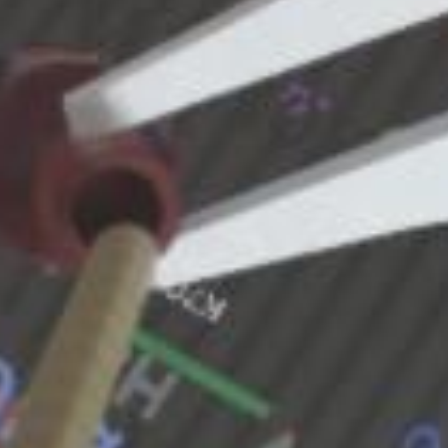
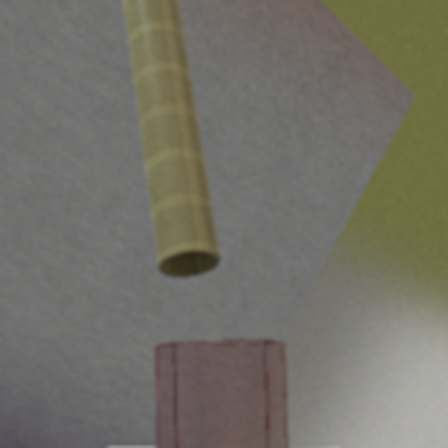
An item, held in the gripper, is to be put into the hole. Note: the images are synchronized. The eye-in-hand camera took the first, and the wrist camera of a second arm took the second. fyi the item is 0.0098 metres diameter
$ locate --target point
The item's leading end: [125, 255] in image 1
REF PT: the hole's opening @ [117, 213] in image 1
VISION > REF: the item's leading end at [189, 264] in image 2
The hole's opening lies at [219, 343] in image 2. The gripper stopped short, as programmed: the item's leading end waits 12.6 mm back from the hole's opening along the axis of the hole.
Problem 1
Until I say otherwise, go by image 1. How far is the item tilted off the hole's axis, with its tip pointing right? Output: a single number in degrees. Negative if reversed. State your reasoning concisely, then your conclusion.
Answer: Tip at [125, 255]
50 mm back along its center line: [68, 396]
If it were straight, that would be at [178, 318]
The difference has a component of 103.9 px left
At about 7.98 px/mm, that's 103.9 / 7.98 = 13.0 mm
Its tail end leans asin(13.0 / 50) = 15° that way, so its tip points right
Answer: 15
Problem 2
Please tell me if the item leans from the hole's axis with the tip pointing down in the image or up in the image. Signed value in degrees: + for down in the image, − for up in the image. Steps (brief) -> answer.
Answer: Tip at [125, 255]
50 mm back along its center line: [68, 396]
If it were straight, that would be at [178, 318]
The difference has a component of 83.0 px down in the image
At about 7.8 px/mm, that's 83.0 / 7.8 = 10.6 mm
Its tail end leans asin(10.6 / 50) = 12° that way, so its tip points up in the image
Answer: -12
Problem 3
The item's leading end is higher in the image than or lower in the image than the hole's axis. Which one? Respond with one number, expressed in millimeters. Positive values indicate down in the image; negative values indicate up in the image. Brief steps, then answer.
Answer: Tip at [125, 255], hole at [117, 213]
Gap along the axis ≈ 12.6 mm
Pushed straight in, it lands at [115, 243]
Its miss has a component of 30.2 px down in the image
Scale that way ≈ 6.36 px/mm
Offset = 30.2 / 6.36 = 4.7 mm
Answer: 4.7
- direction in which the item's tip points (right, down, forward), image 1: [0.27, -0.43, 0.86]
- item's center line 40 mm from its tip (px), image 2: [158, 55]
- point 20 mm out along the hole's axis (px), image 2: [216, 215]
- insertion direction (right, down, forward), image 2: [0.03, 0.99, -0.11]
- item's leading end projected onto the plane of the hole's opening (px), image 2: [191, 344]
